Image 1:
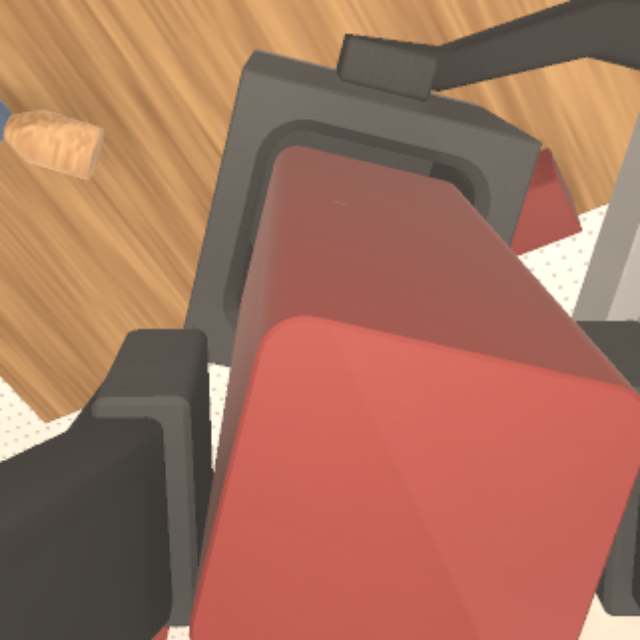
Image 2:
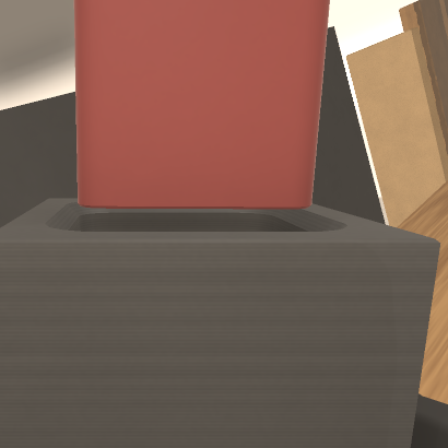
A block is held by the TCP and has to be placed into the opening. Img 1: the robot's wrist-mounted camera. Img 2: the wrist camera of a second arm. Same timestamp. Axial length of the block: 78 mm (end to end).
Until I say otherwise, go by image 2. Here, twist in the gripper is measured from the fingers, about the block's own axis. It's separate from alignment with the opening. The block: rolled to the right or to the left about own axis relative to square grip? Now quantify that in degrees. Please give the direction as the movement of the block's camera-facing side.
left, 15°

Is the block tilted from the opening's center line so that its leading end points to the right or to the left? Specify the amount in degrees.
0°

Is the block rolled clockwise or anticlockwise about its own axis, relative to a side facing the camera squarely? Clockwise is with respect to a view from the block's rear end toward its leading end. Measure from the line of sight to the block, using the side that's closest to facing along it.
anticlockwise

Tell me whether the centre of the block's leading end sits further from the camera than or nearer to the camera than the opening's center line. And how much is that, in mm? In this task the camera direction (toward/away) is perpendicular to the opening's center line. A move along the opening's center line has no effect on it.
further, 1.0 mm

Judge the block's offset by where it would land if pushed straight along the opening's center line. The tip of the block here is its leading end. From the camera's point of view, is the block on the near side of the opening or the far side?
The far side.
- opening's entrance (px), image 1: (355, 252)
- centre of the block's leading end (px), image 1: (349, 254)
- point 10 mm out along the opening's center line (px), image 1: (359, 270)
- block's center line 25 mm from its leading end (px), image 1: (362, 306)
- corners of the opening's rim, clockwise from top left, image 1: (277, 125), (486, 176), (428, 371), (228, 326)
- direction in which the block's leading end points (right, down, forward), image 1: [-0.02, -0.24, 0.97]
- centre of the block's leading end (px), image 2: (184, 197)
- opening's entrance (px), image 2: (184, 212)
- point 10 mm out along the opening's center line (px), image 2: (186, 141)
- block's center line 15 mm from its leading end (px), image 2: (187, 89)
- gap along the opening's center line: 2.0 mm
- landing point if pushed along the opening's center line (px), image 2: (183, 211)
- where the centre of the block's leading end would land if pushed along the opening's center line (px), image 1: (349, 250)

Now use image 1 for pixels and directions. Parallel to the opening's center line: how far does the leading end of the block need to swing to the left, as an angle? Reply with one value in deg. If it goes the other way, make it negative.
0
